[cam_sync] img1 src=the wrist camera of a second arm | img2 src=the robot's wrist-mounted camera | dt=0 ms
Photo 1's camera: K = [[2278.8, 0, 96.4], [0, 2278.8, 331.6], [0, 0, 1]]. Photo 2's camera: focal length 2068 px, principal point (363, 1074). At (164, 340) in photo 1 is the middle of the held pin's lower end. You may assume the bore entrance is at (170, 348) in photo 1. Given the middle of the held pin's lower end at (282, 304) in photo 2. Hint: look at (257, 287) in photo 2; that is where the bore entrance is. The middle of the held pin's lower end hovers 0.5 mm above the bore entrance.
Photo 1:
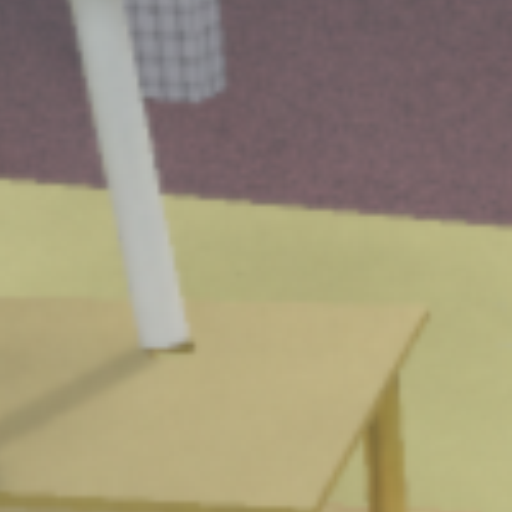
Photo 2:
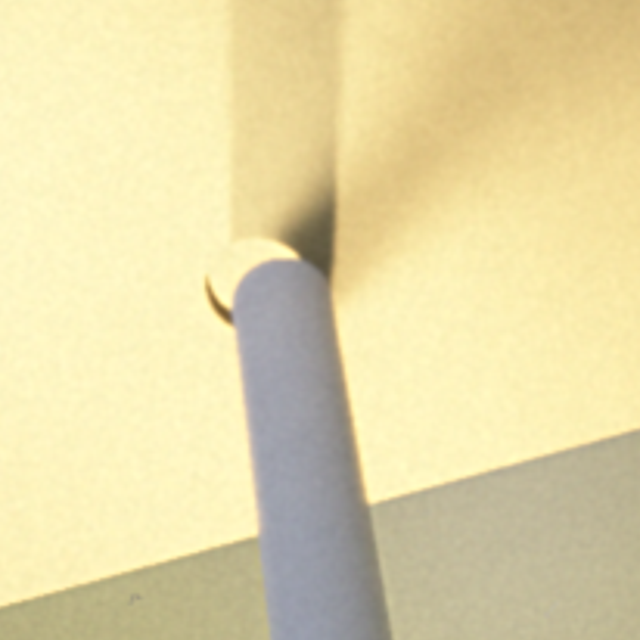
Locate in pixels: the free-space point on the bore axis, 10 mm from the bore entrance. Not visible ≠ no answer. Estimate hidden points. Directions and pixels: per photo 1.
(162, 271)

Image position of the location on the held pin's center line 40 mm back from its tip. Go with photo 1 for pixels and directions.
(100, 20)

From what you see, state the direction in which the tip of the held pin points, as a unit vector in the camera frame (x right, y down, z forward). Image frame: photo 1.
[0.20, 0.94, 0.27]

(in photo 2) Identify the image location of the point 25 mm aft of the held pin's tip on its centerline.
(321, 575)

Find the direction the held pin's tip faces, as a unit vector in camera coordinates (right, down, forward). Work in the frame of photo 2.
[-0.11, -0.78, 0.61]

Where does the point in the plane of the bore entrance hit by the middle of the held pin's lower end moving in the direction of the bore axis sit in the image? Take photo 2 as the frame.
(282, 299)

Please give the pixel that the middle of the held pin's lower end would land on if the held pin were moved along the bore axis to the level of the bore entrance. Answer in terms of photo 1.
(164, 344)

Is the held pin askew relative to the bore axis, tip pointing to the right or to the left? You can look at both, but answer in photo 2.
Left

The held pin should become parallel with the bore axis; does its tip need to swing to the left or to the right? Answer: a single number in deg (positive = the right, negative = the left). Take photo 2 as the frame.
7.3

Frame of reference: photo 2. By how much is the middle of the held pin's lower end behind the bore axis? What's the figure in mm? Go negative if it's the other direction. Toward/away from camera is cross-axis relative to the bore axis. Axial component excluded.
0.6

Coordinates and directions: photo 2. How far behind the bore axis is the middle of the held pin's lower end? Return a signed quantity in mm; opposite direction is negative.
0.6

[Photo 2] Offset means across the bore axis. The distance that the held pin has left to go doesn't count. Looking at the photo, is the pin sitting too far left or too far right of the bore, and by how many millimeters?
Too far right, 1.5 mm
